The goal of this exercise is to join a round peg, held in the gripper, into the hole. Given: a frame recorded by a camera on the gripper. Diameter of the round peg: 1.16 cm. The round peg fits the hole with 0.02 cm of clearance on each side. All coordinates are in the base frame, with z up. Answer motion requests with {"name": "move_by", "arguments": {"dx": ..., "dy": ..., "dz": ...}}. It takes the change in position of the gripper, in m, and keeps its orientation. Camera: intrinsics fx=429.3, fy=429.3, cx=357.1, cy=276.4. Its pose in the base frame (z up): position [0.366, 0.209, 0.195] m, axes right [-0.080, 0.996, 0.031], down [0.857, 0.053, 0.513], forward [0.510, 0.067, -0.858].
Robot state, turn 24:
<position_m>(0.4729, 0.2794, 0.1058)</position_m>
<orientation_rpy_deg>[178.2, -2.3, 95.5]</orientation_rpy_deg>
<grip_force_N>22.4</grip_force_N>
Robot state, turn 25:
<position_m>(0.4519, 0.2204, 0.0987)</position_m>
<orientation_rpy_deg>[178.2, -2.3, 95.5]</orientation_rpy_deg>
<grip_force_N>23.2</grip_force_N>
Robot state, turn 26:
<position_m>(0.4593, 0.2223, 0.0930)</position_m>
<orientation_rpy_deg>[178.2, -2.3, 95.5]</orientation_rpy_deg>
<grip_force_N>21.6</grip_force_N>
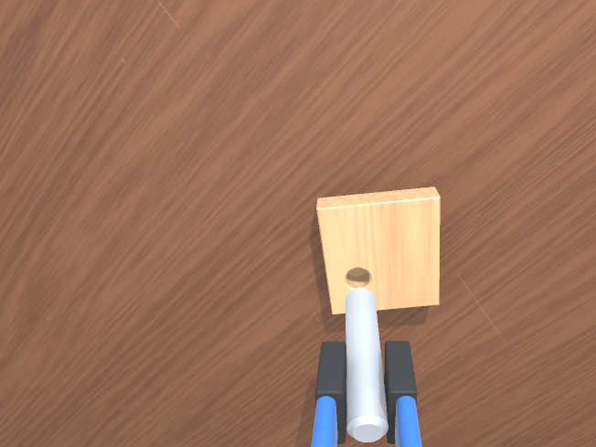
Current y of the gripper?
0.2223 m
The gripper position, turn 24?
(0.4729, 0.2794, 0.1058)
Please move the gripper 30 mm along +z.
{"name": "move_by", "arguments": {"dx": 0.0000, "dy": 0.0000, "dz": 0.0300}}
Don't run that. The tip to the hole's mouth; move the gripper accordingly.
{"name": "move_by", "arguments": {"dx": 0.0176, "dy": 0.0020, "dz": -0.0422}}
